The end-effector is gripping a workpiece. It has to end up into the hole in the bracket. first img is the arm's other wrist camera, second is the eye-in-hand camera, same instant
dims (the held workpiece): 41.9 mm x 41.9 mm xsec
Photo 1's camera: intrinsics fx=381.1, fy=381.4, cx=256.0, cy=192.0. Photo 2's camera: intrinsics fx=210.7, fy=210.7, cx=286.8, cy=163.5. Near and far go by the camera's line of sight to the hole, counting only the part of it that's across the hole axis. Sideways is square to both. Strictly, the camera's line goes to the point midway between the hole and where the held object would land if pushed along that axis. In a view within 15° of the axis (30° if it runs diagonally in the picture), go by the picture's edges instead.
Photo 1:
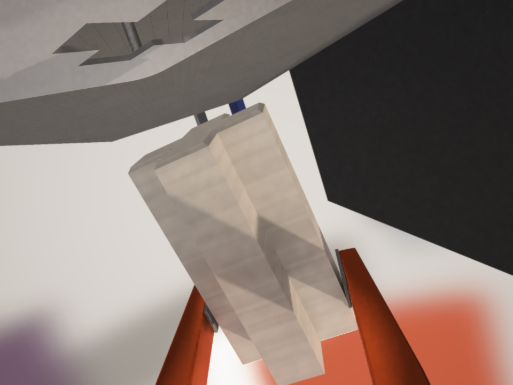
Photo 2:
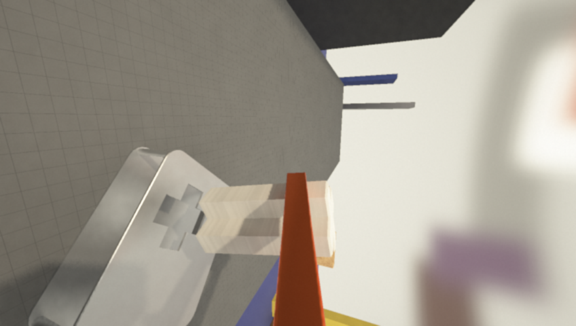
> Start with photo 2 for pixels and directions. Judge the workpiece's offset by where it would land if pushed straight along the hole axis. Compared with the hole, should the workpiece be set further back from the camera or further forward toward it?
Further back

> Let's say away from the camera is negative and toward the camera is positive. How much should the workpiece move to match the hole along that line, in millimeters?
-3 mm

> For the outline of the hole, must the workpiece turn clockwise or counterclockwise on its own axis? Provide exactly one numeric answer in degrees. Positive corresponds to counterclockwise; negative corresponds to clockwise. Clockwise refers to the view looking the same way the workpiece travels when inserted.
+31.4

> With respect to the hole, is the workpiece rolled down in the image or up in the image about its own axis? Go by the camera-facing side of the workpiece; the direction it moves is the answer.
Up

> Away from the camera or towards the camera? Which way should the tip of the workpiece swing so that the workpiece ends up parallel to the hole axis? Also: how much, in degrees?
Away, 0.6 degrees
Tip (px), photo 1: x=196, y=134
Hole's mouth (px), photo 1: x=146, y=35
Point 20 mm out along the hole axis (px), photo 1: x=172, y=106
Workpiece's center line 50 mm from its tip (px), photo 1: x=266, y=270
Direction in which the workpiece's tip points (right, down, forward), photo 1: [-0.42, -0.85, -0.31]
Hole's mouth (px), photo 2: x=183, y=216
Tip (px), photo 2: x=215, y=219
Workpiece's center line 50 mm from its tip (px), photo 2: x=285, y=218
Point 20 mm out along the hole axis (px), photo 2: x=205, y=221
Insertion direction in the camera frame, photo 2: [-0.94, -0.07, 0.34]
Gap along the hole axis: 30 mm
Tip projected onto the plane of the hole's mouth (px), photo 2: x=182, y=212
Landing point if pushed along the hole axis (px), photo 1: x=159, y=30
